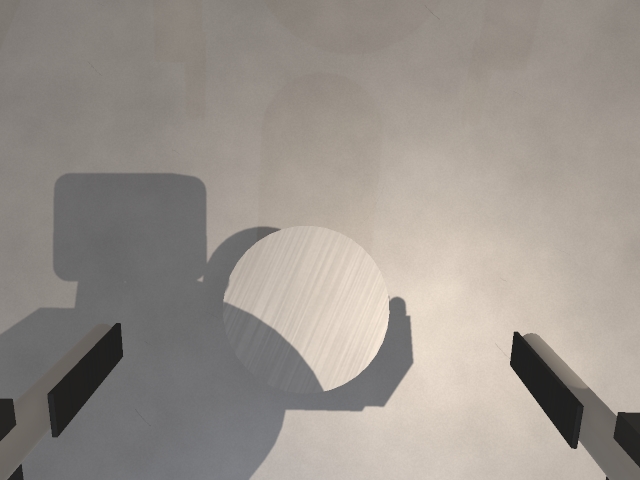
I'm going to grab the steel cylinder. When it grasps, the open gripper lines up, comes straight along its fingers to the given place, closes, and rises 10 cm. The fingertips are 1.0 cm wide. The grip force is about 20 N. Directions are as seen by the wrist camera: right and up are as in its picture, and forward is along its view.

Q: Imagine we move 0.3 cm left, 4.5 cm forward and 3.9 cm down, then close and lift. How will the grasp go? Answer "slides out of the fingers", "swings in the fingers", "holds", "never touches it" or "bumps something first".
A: never touches it

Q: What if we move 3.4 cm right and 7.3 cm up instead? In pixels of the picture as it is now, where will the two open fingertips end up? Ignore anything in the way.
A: [249, 70] and [638, 79]

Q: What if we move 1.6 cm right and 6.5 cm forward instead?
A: [226, 308] and [491, 313]

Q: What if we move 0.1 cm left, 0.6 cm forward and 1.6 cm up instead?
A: [127, 277] and [501, 285]

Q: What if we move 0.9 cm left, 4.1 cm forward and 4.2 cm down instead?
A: [140, 436] and [440, 443]

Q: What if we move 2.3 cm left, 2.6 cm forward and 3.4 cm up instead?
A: [81, 217] and [408, 224]

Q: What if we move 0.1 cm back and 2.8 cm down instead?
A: [120, 445] and [513, 454]

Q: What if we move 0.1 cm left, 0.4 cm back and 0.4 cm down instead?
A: [111, 358] and [510, 367]
